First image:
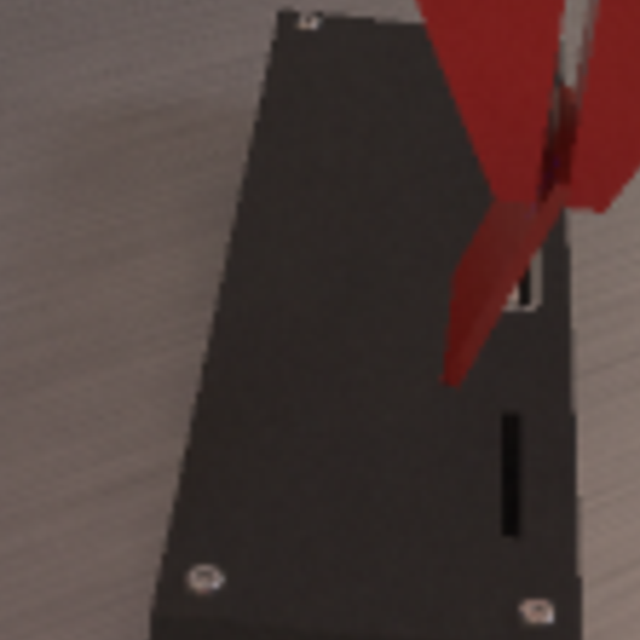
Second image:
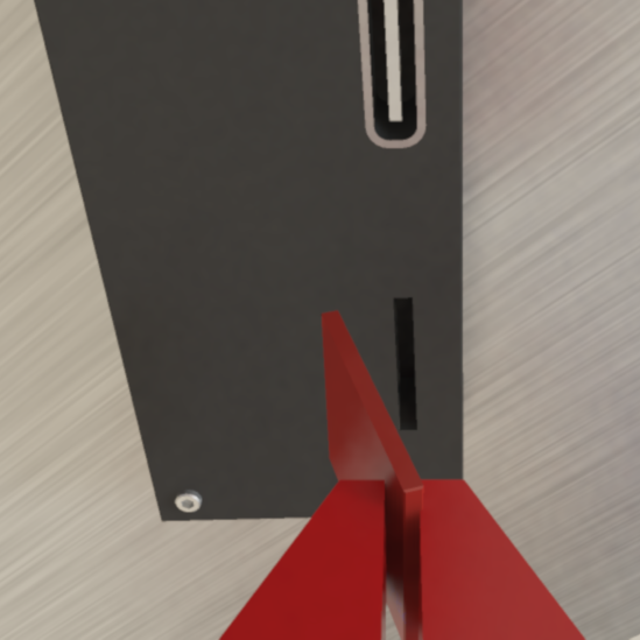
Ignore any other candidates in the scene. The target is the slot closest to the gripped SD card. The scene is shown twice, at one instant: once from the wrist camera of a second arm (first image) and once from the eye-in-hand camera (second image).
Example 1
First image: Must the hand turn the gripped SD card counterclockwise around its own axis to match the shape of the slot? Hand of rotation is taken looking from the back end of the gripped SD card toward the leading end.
yes
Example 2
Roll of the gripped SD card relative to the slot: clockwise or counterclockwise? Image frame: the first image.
clockwise
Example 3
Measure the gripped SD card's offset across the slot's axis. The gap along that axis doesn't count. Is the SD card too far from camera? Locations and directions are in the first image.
Yes
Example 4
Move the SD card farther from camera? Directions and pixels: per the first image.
No
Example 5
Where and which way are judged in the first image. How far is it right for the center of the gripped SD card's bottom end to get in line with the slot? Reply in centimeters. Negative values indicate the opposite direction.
+1.0
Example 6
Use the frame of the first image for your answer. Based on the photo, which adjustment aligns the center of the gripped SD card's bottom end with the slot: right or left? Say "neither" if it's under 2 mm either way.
right
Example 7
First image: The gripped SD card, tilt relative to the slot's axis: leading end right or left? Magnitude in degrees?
18° left
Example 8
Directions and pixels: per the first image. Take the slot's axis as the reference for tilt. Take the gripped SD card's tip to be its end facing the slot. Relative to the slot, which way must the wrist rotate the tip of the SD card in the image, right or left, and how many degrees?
Right, 18 degrees
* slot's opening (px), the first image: [512, 472]
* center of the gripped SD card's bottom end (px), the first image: [455, 329]
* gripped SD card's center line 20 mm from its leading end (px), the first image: [523, 209]
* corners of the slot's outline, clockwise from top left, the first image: [502, 411], [523, 413], [523, 538], [500, 536]
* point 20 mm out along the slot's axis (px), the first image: [532, 345]
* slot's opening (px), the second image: [405, 367]
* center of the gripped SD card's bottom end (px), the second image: [333, 387]
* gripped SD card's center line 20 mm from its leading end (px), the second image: [379, 493]
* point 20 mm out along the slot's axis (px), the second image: [406, 462]
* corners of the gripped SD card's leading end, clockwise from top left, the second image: [320, 312], [337, 309], [343, 453], [329, 457]
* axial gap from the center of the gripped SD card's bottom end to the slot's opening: 1.5 cm
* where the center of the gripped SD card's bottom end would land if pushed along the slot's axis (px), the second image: [338, 319]
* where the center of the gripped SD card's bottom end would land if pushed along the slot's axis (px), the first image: [442, 421]
